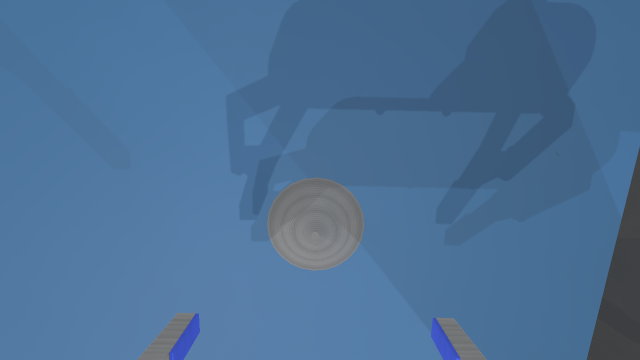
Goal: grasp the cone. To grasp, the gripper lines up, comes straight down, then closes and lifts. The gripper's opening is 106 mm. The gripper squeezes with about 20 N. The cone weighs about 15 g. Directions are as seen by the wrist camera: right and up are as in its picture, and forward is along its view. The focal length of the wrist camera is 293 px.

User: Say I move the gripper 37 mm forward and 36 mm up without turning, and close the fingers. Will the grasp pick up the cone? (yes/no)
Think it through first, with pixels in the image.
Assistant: Open fingertips: (225, 229) and (406, 233)
Their height above the table: 11 mm
Way in: clear.
The fingers overlap it by 6 mm from their tips.
They meet a corner or a slope.
That's too steep for friction to hold.
Answer: no
